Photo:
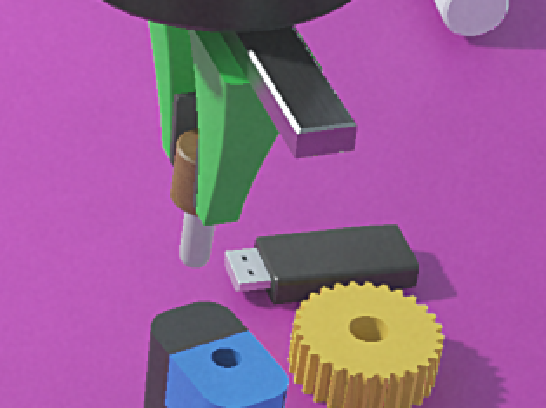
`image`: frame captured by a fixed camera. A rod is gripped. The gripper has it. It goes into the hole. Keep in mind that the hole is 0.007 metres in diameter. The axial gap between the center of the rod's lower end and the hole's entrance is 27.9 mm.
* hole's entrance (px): [226, 357]
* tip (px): [193, 264]
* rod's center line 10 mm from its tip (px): [198, 228]
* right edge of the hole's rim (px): [241, 359]
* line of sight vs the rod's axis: 51°
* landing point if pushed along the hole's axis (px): [183, 361]
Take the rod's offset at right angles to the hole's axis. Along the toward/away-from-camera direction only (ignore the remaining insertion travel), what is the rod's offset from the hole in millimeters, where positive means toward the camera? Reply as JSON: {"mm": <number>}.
{"mm": 3.0}
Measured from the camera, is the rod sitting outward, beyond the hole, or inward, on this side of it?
Inward
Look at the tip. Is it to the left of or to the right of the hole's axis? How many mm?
9.5 mm left
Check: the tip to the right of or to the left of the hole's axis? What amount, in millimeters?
9.5 mm left
